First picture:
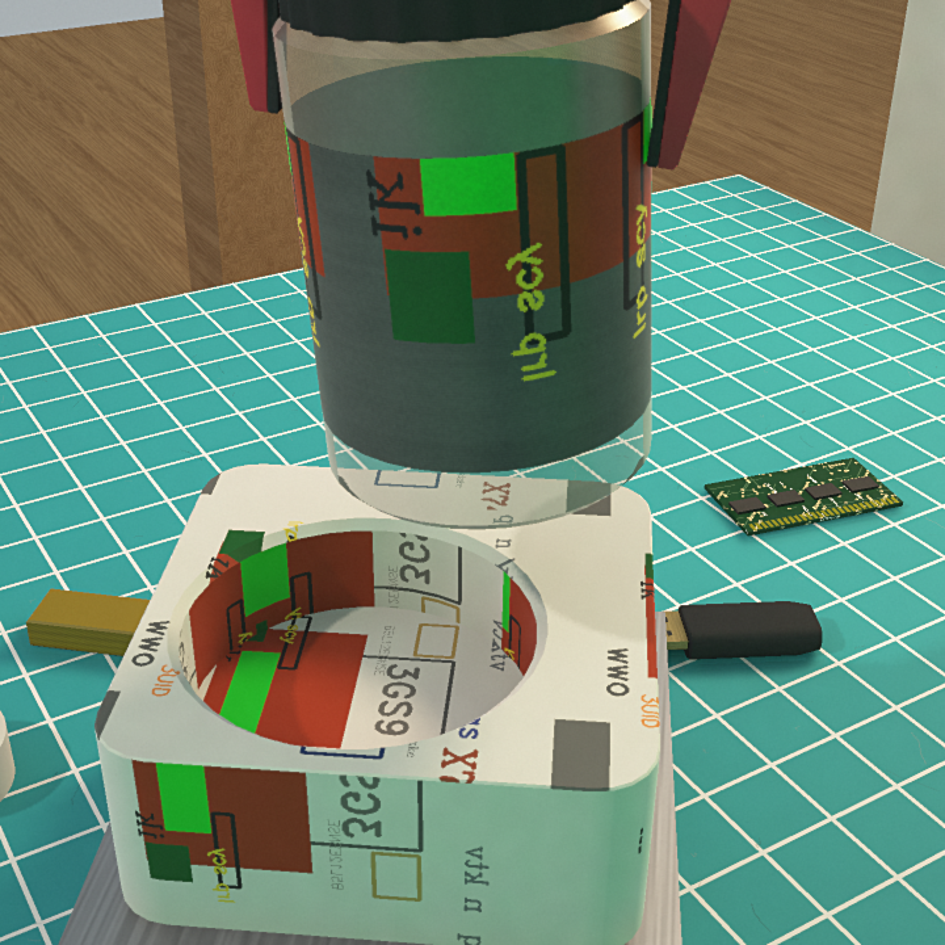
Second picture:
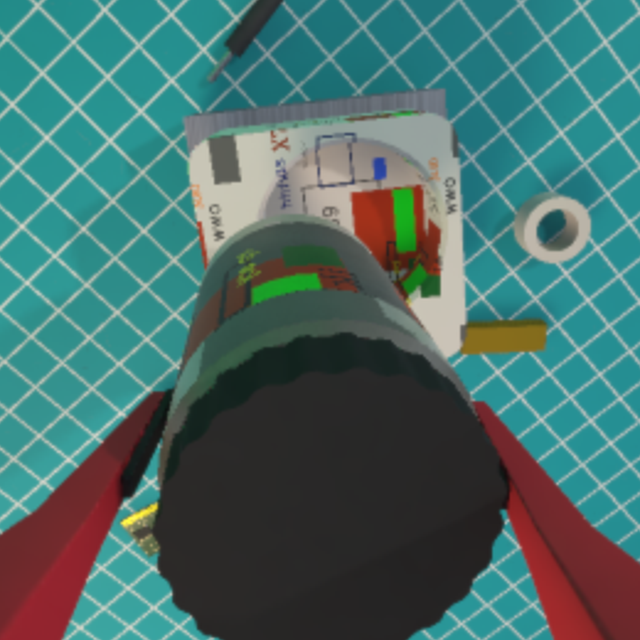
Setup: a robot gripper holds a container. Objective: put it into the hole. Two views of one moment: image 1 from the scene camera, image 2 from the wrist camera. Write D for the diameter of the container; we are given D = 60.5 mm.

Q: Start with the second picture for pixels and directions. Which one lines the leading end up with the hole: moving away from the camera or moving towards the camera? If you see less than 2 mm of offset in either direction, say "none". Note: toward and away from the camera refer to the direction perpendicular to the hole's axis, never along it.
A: towards
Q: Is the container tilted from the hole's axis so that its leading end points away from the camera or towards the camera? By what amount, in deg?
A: towards, 1°
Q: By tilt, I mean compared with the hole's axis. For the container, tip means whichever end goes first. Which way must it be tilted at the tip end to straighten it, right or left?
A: right
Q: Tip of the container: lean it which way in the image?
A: Right
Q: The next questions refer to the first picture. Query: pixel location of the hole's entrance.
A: x=359, y=620
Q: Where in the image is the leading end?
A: x=489, y=449
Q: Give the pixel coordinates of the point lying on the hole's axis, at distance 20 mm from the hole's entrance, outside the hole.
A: x=355, y=535
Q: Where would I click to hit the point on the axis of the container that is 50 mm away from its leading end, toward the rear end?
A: x=472, y=193
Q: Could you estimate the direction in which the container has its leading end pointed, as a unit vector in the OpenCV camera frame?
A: [0.06, 0.87, 0.49]
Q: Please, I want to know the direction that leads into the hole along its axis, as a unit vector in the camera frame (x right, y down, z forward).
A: [-0.01, 0.86, 0.52]
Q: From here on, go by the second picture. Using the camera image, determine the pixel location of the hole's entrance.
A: x=352, y=235
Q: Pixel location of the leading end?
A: x=292, y=302
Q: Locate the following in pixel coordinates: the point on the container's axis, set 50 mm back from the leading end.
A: x=308, y=383
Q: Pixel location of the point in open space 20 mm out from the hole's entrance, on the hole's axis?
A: x=358, y=250
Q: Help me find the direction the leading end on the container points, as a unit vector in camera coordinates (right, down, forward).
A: [-0.13, -0.25, 0.96]
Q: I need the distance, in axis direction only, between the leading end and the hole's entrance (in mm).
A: 34 mm
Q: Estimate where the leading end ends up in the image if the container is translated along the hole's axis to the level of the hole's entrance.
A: x=292, y=269
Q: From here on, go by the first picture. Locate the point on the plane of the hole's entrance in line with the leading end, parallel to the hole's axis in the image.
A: x=487, y=595
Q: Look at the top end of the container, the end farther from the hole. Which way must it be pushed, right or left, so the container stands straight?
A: Right
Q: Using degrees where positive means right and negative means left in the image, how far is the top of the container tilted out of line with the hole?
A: -4°
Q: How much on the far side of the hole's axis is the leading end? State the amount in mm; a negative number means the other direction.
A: 8
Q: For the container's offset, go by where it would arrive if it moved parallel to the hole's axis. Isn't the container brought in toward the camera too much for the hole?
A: No
